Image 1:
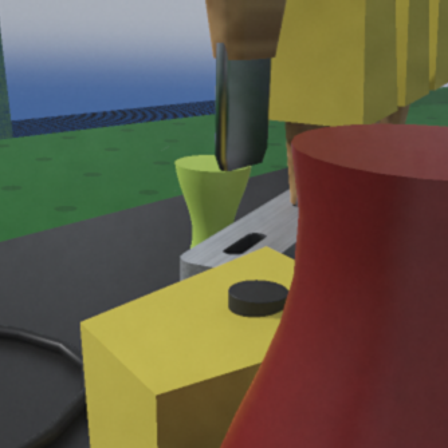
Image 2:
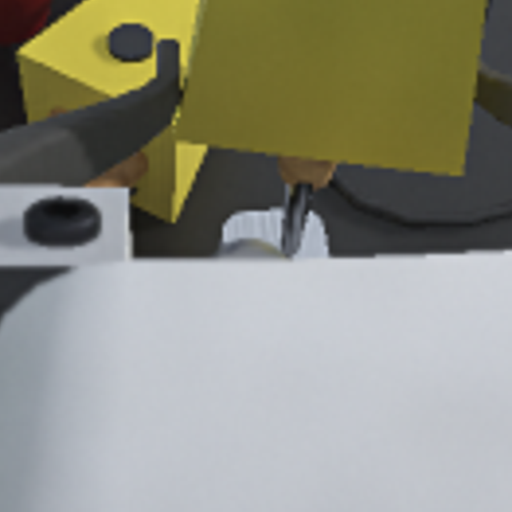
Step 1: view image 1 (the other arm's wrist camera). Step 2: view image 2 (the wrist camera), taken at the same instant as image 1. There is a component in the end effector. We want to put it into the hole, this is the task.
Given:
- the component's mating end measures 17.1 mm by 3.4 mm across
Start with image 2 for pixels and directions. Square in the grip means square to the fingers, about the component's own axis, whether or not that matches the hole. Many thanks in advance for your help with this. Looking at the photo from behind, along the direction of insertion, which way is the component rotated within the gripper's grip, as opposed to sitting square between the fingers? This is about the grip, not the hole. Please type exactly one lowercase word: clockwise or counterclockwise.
clockwise
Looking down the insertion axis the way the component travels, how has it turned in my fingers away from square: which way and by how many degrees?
Clockwise, 9.4 degrees
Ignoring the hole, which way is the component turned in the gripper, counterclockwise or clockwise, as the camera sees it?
It's turned clockwise in the gripper.
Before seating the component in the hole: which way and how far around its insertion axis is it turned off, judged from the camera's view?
clockwise 13.0°
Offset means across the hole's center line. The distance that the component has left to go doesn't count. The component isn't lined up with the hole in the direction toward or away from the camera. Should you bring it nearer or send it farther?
Nearer
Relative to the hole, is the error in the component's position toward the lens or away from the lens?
Away from the lens
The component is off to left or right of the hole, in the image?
Left
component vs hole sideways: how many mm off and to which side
1.9 mm, left
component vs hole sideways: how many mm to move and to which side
1.9 mm, right
